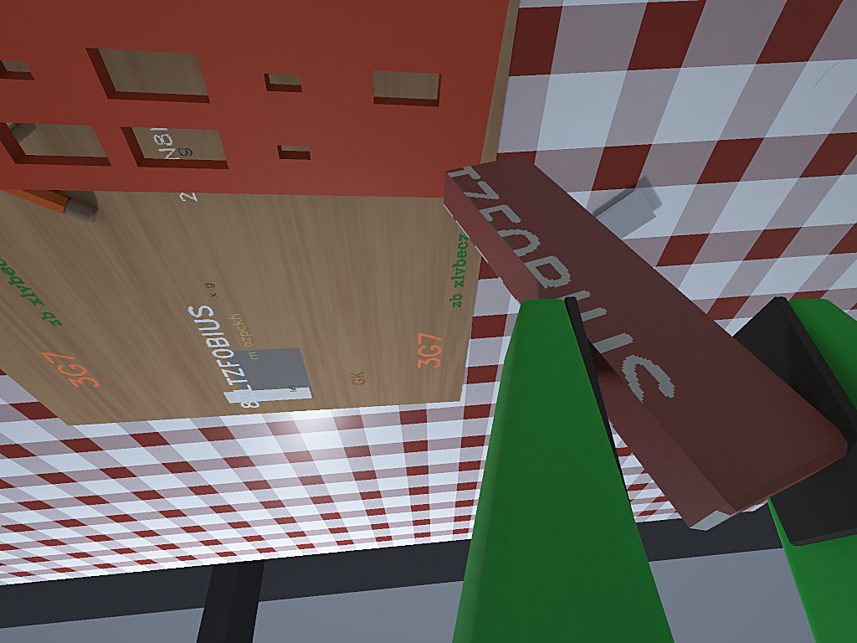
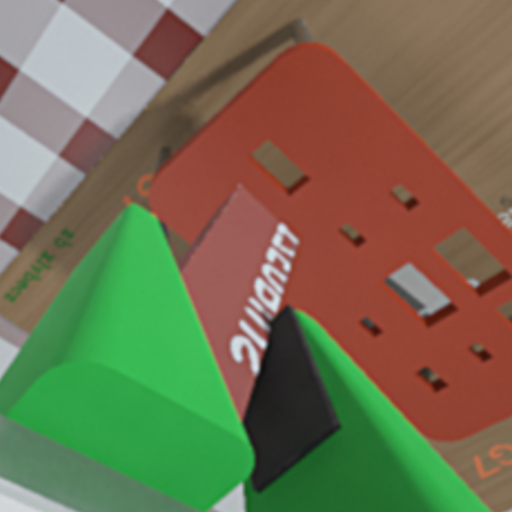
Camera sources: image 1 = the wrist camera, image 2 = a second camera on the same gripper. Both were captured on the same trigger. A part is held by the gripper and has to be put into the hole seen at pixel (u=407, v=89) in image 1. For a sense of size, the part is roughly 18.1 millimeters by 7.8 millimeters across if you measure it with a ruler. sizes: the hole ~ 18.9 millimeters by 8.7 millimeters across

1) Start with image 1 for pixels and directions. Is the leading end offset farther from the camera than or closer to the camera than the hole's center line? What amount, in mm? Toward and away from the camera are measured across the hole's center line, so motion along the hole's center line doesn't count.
5 mm farther

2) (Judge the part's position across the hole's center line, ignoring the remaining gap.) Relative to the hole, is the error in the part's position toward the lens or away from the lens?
Away from the lens

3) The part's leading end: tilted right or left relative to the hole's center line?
left

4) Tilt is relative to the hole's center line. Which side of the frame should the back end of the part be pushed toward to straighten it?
Left

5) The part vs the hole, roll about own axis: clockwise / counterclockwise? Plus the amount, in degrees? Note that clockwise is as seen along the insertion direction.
3.6 degrees counterclockwise

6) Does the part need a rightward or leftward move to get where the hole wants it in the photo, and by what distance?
Leftward, 12 mm

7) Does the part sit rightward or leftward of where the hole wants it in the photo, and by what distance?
Rightward, 12 mm

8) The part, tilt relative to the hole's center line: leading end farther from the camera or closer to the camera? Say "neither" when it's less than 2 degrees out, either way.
closer

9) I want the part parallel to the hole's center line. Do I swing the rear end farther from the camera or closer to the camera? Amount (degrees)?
5.3 degrees closer

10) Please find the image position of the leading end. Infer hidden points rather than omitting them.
[481, 178]

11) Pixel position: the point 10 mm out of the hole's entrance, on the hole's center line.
[409, 102]

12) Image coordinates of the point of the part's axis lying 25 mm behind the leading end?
[546, 247]

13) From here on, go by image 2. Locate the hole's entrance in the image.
[278, 168]

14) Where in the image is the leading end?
[258, 221]

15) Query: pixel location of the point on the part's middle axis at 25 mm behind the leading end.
[237, 263]

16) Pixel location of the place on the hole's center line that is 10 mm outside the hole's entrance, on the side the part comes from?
[281, 184]

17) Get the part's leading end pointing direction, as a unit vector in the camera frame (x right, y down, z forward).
[0.34, -0.33, 0.88]

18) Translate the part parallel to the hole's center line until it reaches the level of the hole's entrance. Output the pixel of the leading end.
[250, 138]

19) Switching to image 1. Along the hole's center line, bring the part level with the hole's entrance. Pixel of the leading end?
[453, 95]

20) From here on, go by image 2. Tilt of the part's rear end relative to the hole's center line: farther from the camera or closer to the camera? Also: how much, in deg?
13.4 degrees closer
